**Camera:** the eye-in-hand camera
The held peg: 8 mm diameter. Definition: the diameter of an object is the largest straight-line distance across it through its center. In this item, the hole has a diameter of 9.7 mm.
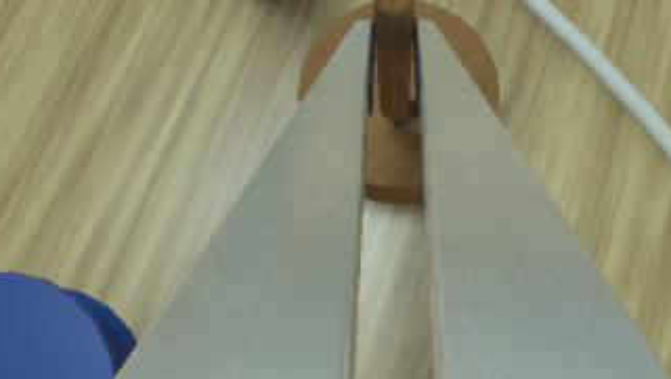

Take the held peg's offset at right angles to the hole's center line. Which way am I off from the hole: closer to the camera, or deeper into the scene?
Closer to the camera.
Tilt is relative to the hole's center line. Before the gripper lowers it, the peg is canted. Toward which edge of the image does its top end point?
Right
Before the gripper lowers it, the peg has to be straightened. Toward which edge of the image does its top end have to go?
Left
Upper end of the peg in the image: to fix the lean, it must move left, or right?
left
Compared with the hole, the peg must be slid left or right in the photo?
Right
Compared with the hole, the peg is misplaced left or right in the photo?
Left
